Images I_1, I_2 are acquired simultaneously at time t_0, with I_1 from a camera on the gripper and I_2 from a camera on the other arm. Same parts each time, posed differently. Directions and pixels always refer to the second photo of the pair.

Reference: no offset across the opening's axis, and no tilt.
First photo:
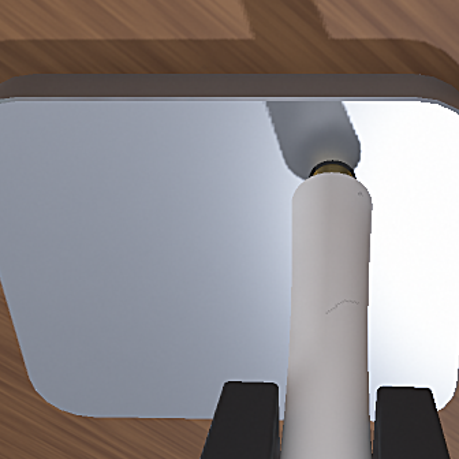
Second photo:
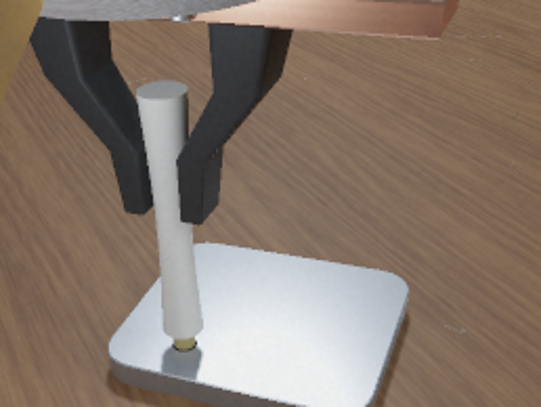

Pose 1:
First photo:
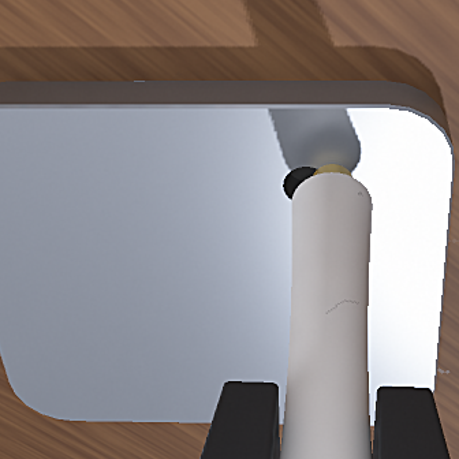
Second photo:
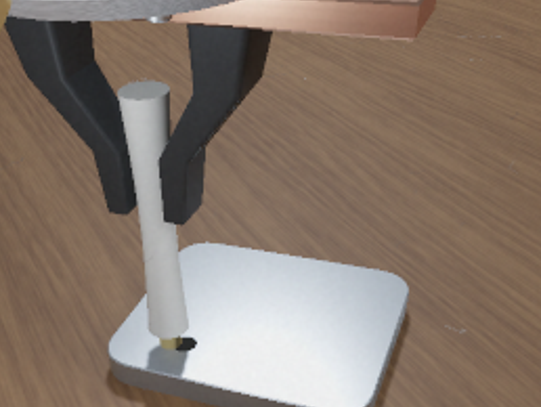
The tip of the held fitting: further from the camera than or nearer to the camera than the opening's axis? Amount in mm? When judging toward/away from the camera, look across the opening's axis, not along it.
0.7 mm further

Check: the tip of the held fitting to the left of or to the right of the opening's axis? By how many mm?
4.0 mm left
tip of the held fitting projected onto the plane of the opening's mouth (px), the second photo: (170, 343)
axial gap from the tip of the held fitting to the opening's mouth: 0.2 mm

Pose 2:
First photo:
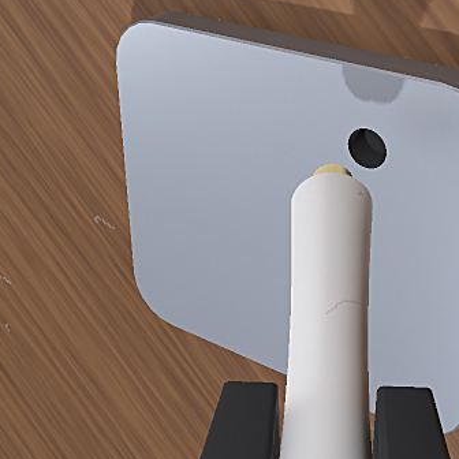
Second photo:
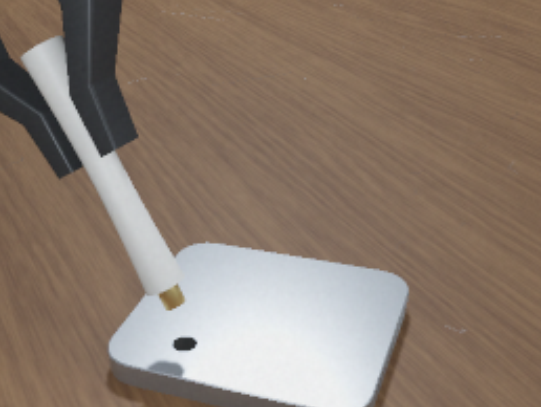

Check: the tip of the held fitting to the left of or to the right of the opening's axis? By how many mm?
1.4 mm left
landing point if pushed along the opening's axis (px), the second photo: (179, 344)
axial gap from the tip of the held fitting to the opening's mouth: 13.6 mm
